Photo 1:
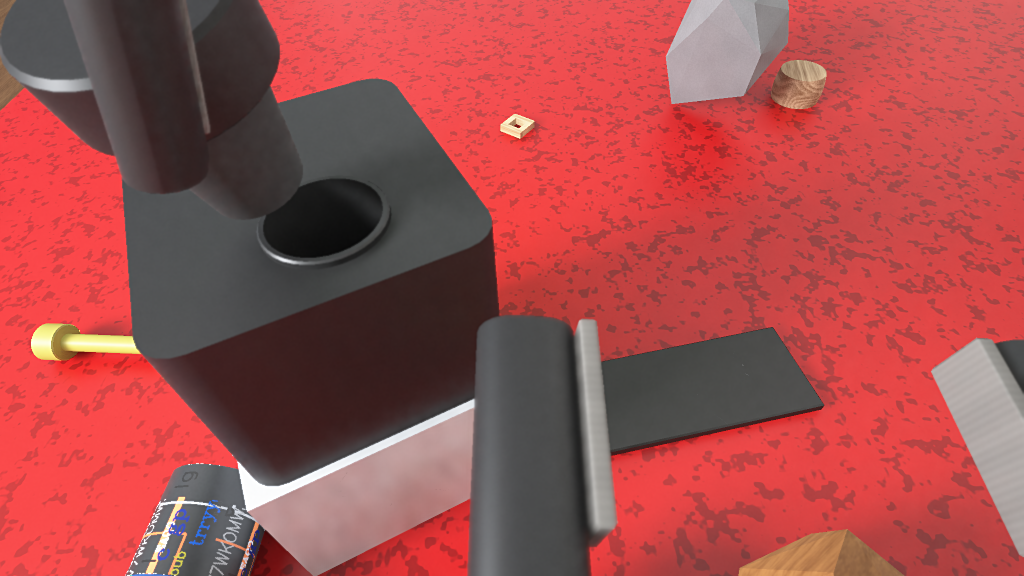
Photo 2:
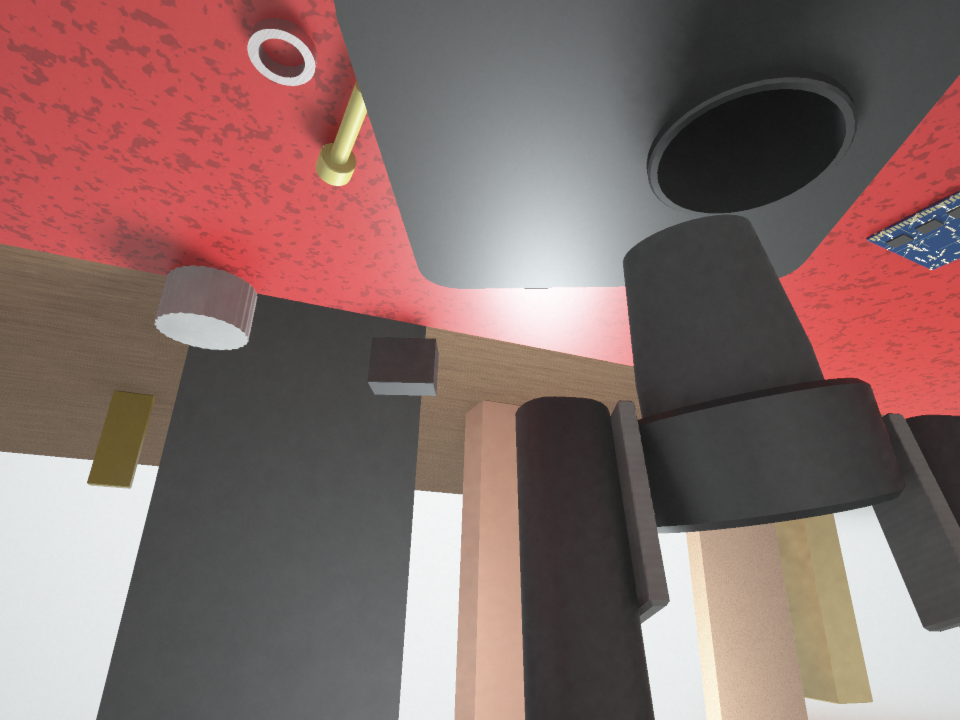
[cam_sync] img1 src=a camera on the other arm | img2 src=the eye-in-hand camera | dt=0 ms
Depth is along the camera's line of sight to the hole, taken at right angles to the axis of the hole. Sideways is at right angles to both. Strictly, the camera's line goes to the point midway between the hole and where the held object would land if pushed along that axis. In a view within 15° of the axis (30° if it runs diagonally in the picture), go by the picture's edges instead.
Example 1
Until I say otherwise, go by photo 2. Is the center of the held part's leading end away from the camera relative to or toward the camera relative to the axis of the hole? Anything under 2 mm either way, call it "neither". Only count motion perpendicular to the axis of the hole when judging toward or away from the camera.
Away

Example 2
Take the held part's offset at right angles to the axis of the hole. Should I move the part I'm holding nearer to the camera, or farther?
I should move it nearer.

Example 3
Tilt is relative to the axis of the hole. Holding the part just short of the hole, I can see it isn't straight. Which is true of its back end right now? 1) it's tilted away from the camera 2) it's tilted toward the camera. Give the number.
1

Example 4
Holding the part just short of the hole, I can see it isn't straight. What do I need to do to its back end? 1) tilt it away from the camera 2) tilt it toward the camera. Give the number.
2

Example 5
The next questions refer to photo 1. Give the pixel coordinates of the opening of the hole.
x=323, y=215

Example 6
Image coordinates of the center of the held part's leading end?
x=256, y=179

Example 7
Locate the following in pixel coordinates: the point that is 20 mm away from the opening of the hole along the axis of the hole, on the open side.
x=294, y=136

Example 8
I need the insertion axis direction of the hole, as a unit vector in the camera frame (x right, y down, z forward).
[0.04, 0.67, 0.74]

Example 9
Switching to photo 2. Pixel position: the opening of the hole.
x=746, y=159

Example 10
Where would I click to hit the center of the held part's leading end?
x=685, y=246

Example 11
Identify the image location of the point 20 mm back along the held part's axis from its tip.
x=718, y=365

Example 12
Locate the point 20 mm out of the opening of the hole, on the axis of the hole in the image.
x=769, y=274

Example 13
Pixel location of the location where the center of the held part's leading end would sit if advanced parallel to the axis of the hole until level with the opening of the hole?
x=679, y=204

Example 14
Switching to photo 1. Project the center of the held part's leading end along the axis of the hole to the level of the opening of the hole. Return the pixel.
x=270, y=210

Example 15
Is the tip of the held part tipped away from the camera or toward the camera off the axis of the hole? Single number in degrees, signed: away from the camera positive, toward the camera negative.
10.3

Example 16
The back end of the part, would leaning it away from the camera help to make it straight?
Yes
